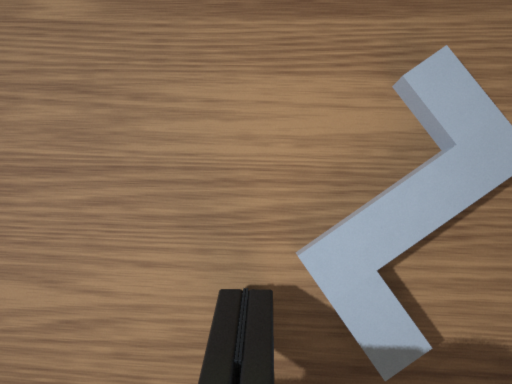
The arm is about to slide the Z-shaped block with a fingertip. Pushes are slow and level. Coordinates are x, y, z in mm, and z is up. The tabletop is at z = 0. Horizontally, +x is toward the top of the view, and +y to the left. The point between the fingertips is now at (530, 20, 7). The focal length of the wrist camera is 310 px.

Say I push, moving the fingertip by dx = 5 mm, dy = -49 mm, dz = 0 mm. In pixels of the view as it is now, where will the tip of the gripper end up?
(368, 294)

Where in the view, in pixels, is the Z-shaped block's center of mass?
(410, 207)

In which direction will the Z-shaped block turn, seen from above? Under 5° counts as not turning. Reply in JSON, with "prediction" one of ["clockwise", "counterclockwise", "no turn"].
{"prediction": "counterclockwise"}

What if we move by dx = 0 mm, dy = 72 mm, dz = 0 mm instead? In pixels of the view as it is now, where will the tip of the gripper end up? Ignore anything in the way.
(76, 303)
